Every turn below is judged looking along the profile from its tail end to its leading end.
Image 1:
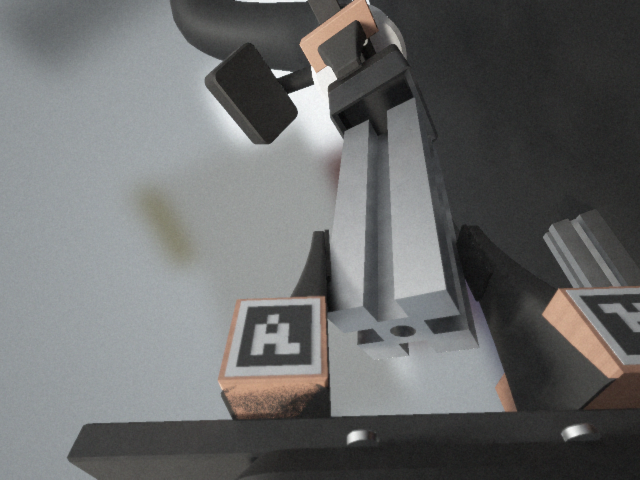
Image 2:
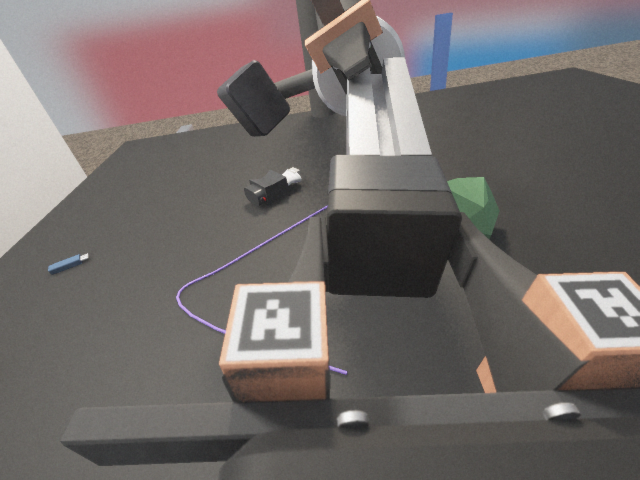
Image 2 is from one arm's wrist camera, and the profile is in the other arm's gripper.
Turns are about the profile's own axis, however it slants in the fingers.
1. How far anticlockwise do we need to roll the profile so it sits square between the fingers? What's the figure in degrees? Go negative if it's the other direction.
-30
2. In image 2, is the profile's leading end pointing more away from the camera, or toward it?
Toward
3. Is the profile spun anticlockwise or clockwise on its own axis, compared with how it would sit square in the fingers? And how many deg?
Anticlockwise, 30 deg
